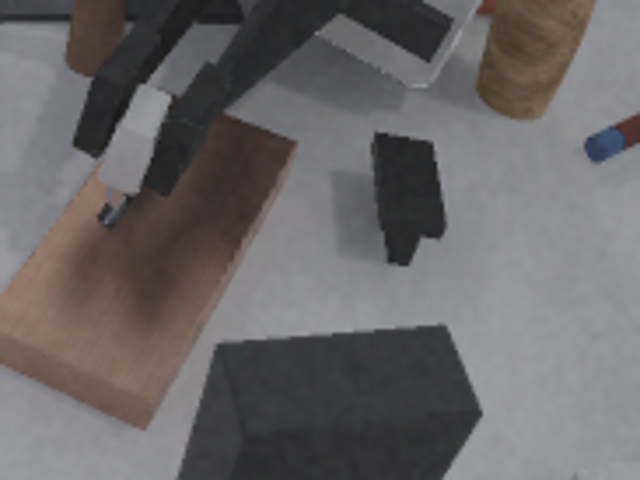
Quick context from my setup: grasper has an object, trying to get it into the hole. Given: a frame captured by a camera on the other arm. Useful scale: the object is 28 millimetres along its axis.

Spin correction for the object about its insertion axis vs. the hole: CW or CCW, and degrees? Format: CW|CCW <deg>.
CW 8.6

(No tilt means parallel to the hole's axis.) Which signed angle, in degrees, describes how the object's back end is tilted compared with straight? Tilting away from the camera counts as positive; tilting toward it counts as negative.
-4.2°

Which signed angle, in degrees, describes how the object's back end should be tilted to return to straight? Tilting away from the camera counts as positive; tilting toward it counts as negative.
+4.2°

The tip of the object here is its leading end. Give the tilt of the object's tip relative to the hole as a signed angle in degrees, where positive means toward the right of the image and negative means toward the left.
-9.4°
